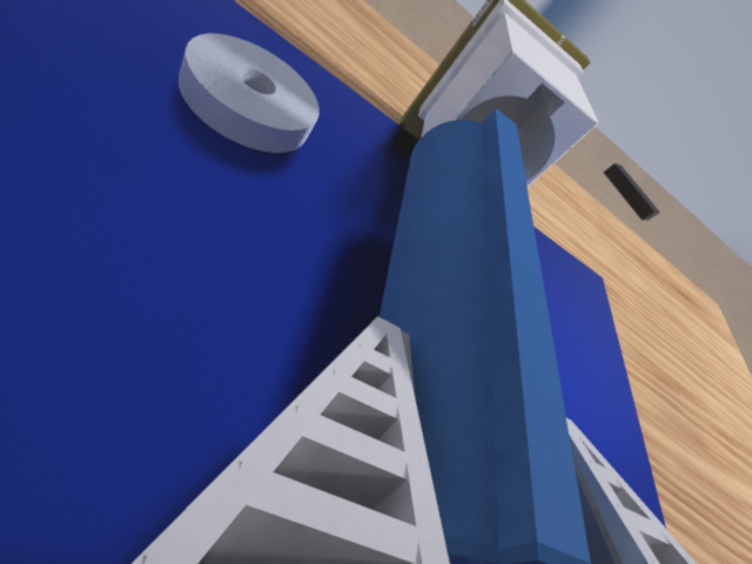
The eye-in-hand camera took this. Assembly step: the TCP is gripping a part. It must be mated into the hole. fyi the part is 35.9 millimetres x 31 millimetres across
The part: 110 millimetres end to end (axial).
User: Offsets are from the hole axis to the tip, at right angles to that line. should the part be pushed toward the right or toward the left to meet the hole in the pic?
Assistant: toward the right

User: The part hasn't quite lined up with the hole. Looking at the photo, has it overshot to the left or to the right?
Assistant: It has overshot to the left.

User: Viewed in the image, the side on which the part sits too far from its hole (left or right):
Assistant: Left
